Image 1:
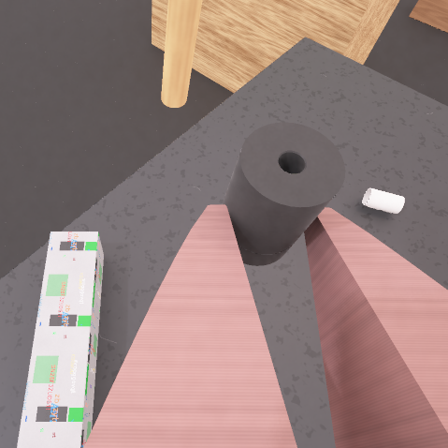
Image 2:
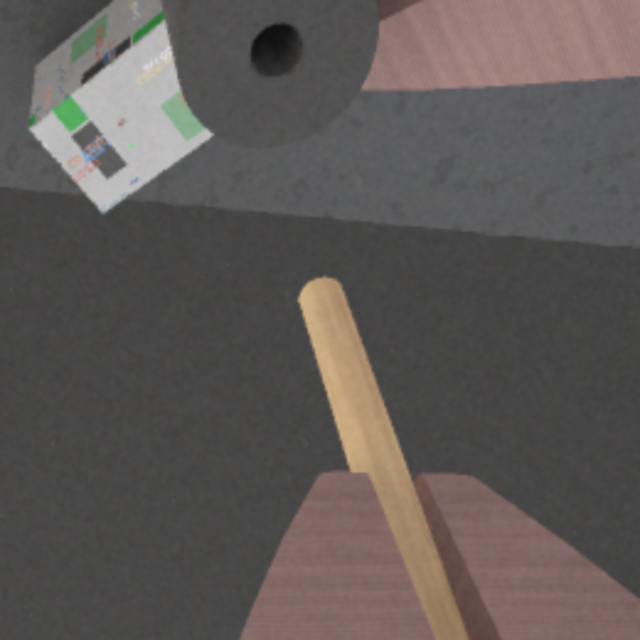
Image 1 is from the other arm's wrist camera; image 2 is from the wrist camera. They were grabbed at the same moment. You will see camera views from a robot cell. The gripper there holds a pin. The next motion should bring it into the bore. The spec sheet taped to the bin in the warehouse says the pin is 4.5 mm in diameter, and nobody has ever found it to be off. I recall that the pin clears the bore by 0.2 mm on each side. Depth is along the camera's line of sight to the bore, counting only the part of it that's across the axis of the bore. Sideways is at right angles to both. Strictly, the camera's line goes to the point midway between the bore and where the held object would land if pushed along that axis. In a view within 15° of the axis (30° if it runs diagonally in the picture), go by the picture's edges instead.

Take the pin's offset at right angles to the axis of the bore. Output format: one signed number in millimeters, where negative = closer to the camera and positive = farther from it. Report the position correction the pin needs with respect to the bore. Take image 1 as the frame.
-1

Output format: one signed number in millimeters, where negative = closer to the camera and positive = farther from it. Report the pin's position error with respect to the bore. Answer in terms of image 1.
1
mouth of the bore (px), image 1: (292, 162)
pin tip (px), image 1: (173, 98)
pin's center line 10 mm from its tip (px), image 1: (179, 48)
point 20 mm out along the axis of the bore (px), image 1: (344, 71)
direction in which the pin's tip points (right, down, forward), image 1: [-0.02, 0.44, 0.90]
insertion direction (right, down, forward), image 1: [0.01, 0.45, 0.89]
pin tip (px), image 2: (320, 296)
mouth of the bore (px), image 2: (276, 51)
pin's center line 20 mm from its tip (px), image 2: (361, 417)
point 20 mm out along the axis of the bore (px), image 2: (318, 154)
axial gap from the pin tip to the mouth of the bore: 7 mm
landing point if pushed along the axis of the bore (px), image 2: (308, 260)
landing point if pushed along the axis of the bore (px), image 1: (171, 125)

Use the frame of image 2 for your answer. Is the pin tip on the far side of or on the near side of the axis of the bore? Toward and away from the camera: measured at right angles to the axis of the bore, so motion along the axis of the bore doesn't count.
far side
